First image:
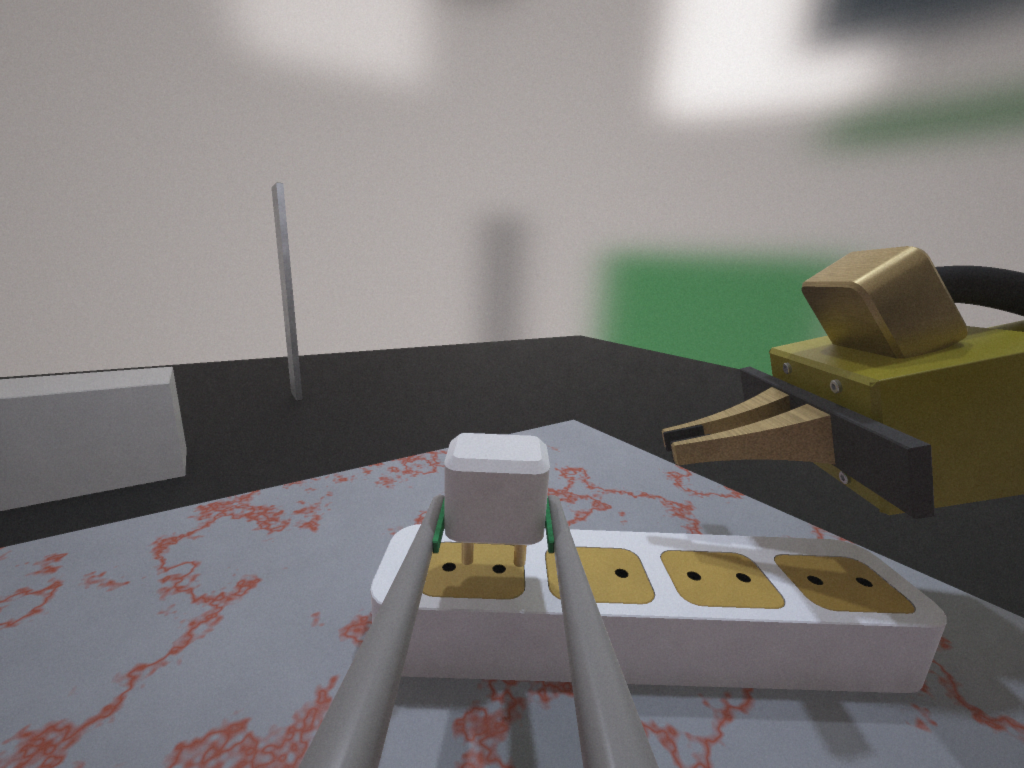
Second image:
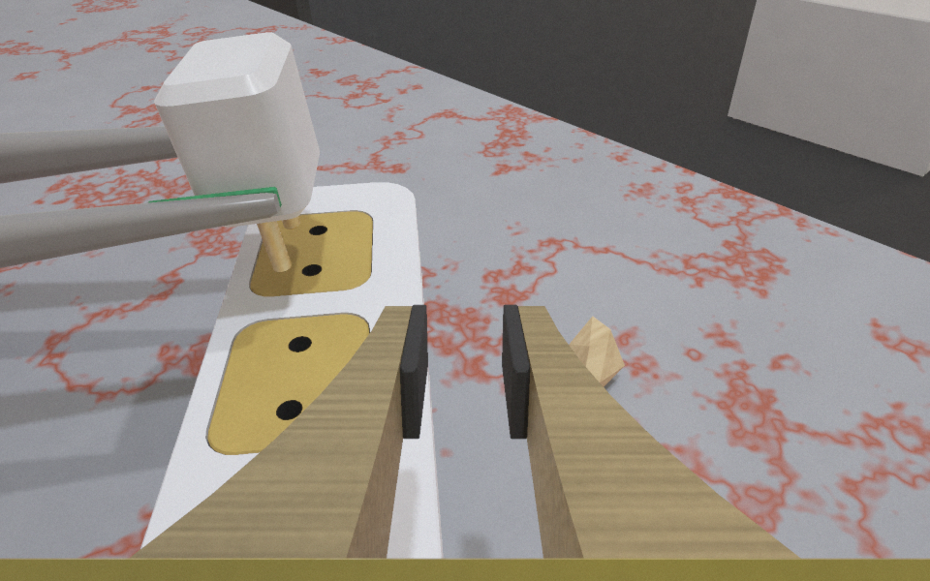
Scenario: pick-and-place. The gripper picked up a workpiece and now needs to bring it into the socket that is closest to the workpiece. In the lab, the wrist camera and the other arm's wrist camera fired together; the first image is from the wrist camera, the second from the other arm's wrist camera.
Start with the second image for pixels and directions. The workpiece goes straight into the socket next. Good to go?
No. Tilt the workpiece's top 4 deg right, pivoting on its lower end. Move the workpiece 6.5 mm right and 6.0 mm to the far side. Then guide it straight in.
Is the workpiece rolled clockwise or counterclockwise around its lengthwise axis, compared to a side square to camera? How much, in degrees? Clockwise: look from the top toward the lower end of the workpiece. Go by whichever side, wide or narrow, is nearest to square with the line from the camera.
clockwise, 17 deg
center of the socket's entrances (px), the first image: [474, 567]
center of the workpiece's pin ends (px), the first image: [493, 562]
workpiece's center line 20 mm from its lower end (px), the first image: [495, 516]
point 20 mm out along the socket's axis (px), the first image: [475, 521]
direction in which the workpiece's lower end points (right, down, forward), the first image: [-0.05, 0.94, 0.33]
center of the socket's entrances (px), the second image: [315, 249]
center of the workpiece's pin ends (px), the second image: [288, 246]
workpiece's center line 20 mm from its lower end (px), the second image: [264, 175]
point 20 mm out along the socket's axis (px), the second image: [300, 183]
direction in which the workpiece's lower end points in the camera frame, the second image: [0.10, 0.77, 0.63]
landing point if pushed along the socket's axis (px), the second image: [293, 266]
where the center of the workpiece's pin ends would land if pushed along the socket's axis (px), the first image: [492, 577]
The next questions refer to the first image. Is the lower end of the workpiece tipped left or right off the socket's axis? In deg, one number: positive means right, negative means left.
0
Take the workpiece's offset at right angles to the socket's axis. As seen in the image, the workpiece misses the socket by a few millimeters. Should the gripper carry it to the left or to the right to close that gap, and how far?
To the left, 7.1 mm
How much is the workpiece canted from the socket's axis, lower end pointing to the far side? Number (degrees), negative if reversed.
+4
